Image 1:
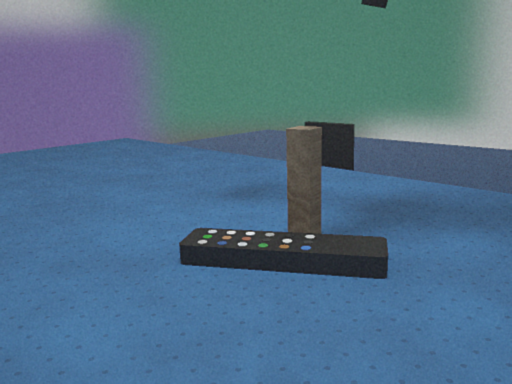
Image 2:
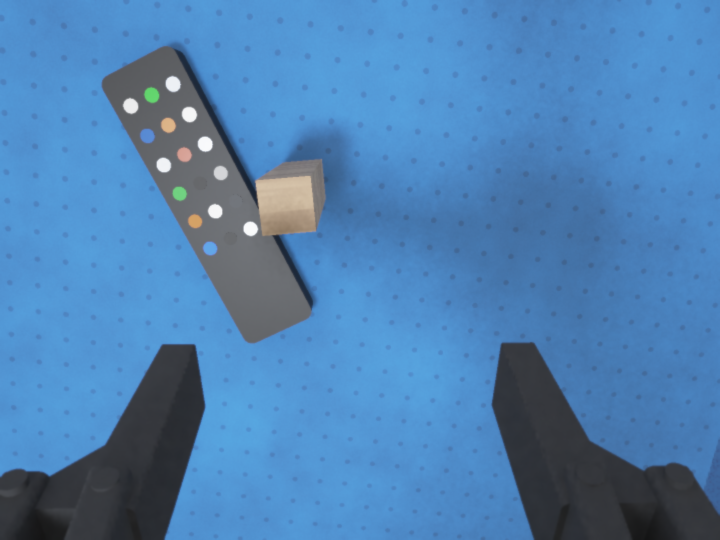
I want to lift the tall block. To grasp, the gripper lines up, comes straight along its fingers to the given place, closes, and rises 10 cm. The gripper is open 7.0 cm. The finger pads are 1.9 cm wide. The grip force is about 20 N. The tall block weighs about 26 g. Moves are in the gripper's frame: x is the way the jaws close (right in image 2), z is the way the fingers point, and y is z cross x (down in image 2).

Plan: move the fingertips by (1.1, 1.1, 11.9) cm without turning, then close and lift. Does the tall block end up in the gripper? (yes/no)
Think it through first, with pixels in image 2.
Open fingertips: (292, 215) and (457, 215)
Their height above the table: 7.4 cm
Way in: a finger hits the tall block at (266, 234).
Answer: no

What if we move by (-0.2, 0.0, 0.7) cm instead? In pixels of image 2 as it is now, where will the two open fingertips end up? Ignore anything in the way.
(197, 358) and (480, 357)

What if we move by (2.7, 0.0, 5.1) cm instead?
(324, 270) and (546, 270)

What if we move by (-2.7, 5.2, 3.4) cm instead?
(159, 435) and (372, 434)
